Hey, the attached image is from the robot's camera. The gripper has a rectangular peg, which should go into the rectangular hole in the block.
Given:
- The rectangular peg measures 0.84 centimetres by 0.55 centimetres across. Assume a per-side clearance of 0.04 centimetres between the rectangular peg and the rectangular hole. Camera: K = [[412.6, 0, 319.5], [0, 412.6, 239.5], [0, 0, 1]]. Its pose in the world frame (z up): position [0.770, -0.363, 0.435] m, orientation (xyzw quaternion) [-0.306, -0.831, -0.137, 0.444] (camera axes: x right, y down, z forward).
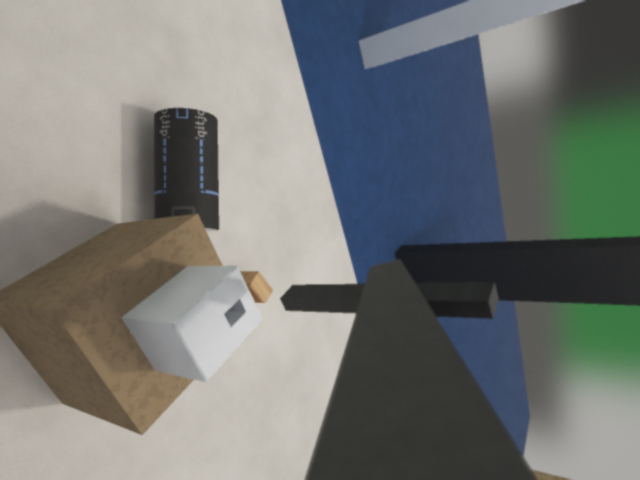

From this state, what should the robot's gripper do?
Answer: Shift the rectangular peg 6.6 mm toward the bottom of the picture and 9.5 mm to the near side. Then slide it straight in.
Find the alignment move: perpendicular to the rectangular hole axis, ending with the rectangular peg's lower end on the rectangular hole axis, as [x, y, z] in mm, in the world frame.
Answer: [11.2, -2.8, 0.0]
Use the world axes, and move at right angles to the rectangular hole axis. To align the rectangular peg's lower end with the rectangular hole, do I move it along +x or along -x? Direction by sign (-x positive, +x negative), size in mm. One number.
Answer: -11.2
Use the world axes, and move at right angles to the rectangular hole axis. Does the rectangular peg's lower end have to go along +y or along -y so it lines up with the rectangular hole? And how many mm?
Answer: -y, 2.8 mm
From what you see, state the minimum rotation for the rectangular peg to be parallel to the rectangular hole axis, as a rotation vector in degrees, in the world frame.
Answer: [-2, 0, 0]
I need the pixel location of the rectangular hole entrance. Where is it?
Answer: [235, 312]
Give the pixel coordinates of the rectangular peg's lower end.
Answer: [289, 297]
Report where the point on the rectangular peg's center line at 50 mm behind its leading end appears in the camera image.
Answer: [422, 299]
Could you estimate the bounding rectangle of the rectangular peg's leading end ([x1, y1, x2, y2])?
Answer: [279, 284, 298, 311]
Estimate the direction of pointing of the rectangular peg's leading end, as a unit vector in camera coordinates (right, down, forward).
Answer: [-0.80, 0.07, 0.59]
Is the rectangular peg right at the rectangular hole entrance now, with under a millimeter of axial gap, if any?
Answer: no
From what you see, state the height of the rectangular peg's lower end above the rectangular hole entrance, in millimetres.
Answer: 16.4 mm
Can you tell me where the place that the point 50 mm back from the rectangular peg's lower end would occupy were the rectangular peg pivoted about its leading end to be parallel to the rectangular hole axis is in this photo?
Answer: [424, 303]
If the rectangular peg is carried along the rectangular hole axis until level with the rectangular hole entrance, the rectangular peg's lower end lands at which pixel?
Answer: [255, 296]
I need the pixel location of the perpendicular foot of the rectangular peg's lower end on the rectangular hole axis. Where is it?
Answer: [269, 315]
